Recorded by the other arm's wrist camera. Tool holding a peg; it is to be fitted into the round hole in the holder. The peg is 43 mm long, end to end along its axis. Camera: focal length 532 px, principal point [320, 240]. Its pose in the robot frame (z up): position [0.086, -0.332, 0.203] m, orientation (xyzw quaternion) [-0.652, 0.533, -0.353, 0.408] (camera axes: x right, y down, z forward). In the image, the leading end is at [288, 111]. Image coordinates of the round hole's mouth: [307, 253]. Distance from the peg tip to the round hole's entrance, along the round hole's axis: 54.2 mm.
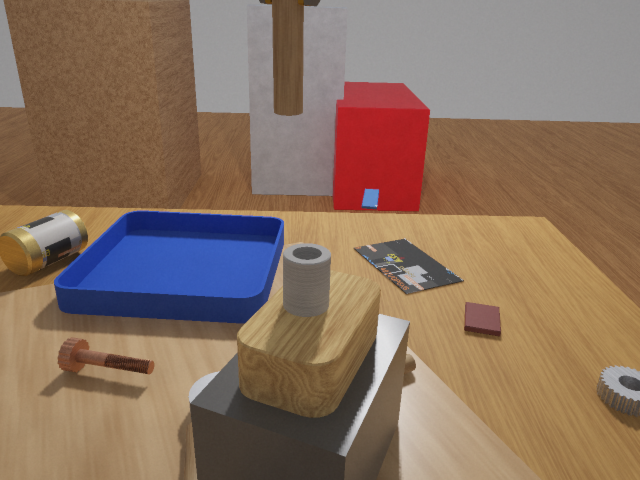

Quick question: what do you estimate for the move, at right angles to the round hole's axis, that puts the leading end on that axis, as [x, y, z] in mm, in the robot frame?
[-1.4, -8.0, 0.0]
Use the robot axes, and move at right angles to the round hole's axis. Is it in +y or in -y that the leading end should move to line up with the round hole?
-y
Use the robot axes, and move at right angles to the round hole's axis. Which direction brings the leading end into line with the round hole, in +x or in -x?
-x
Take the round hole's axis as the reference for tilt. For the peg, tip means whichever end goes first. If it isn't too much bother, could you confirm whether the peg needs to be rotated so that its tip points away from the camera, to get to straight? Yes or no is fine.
No
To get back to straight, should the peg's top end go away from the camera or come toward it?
Away
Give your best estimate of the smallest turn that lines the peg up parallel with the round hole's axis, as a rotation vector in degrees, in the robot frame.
[0, 3, 0]
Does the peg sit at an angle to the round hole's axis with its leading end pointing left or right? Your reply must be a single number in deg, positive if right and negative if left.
0
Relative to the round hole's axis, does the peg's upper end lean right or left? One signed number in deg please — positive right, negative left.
0
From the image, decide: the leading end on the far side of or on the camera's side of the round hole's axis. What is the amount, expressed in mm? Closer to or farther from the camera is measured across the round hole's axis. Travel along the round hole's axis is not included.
far side, 3.1 mm
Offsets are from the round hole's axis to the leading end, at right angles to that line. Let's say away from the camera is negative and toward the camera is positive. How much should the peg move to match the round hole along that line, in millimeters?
+3.1 mm
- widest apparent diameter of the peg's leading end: 29 px
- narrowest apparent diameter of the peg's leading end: 7 px
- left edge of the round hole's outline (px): [292, 252]
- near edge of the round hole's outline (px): [307, 259]
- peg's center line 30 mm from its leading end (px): [288, 21]
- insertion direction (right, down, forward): [-0.03, 0.91, 0.42]
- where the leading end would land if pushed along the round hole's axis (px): [288, 249]
